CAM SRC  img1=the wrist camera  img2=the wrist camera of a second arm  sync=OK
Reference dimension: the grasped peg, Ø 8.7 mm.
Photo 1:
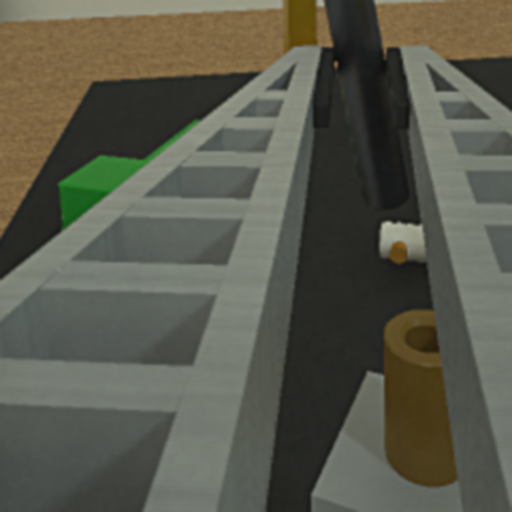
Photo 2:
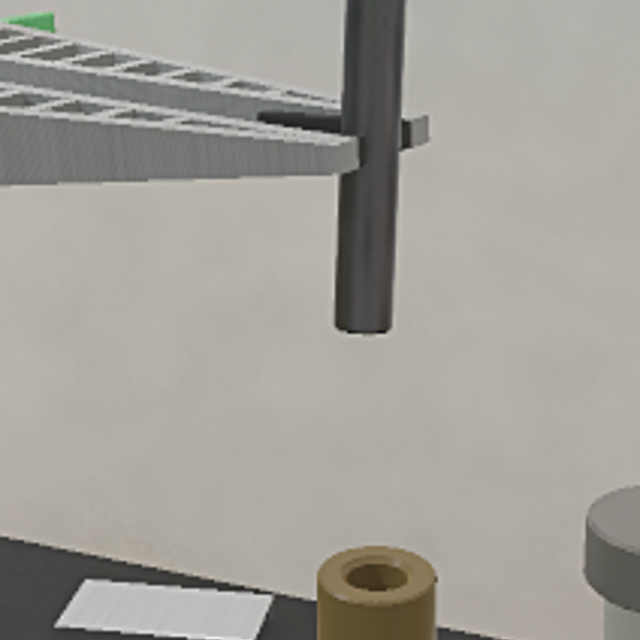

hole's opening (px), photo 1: (427, 335)
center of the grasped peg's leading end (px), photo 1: (386, 199)
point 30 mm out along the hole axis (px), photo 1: (428, 197)
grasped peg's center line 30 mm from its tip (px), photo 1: (357, 46)
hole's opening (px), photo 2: (376, 572)
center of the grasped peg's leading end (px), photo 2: (362, 329)
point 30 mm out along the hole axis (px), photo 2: (378, 381)
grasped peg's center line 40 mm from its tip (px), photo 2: (374, 51)
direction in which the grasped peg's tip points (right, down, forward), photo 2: [-0.04, 0.98, 0.17]
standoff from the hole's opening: 33.5 mm
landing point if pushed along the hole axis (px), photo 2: (362, 536)
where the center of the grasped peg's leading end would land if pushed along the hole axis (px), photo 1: (387, 361)

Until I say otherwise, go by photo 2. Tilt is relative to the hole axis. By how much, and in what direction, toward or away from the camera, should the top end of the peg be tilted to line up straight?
10.2° toward the camera

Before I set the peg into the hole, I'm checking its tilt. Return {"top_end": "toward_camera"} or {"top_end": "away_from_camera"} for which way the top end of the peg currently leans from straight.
{"top_end": "away_from_camera"}

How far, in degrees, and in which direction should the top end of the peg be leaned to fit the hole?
2.0° to the left

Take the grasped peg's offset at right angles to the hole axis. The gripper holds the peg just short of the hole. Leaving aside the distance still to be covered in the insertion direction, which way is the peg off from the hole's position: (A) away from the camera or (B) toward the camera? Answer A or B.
A

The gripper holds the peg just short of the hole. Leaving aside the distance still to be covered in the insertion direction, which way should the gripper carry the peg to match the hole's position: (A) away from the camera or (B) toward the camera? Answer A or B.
B

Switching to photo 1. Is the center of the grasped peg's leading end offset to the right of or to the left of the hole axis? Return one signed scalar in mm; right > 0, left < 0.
-7.8

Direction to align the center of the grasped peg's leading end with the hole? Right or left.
right
